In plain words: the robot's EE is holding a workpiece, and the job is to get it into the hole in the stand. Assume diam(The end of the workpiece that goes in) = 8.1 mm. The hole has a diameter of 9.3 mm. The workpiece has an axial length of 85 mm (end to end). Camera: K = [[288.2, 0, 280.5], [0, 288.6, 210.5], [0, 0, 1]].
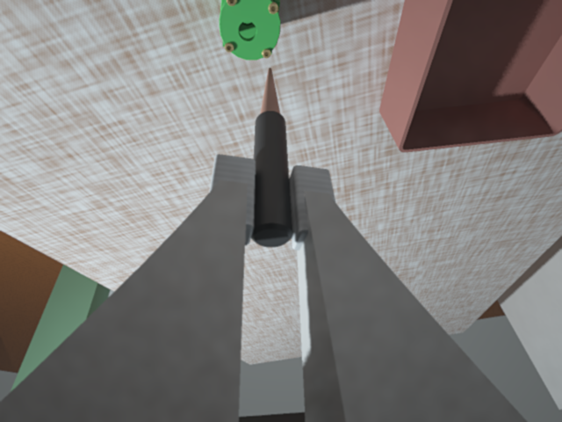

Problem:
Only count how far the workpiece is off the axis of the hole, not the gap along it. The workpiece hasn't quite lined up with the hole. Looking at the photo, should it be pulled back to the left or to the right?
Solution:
It should be pulled back to the left.

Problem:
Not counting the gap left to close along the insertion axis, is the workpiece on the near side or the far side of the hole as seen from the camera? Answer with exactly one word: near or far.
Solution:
far

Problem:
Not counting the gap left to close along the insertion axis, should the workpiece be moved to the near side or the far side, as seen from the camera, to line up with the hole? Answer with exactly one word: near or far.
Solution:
near

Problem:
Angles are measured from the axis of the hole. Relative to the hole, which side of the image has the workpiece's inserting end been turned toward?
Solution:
Right
